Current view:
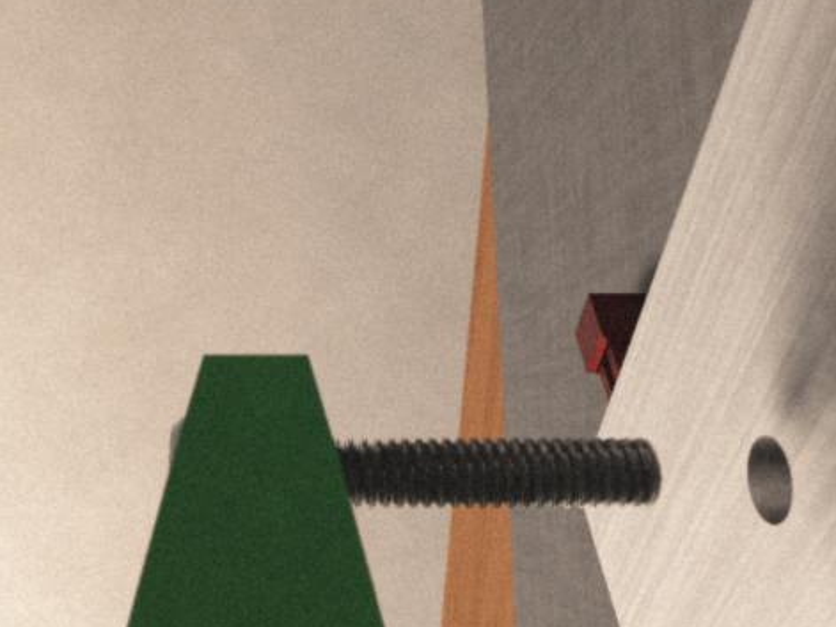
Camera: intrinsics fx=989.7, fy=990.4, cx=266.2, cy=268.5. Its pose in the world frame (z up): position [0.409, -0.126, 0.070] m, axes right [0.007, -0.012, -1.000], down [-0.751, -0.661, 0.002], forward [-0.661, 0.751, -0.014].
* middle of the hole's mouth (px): (768, 479)
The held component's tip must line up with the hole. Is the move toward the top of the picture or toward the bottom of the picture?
down
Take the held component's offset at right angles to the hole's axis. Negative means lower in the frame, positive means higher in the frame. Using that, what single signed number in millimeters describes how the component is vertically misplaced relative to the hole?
+1 mm
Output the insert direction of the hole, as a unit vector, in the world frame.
[0.00, 0.00, -1.00]
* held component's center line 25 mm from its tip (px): (353, 473)
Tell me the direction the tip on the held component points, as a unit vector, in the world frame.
[0.00, 0.00, -1.00]
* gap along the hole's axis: 10 mm
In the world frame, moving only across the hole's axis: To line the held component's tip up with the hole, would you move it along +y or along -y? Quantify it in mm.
-y, 1 mm
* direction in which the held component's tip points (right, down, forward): [1.00, 0.00, 0.01]
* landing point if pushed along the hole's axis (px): (768, 471)
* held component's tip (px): (648, 472)
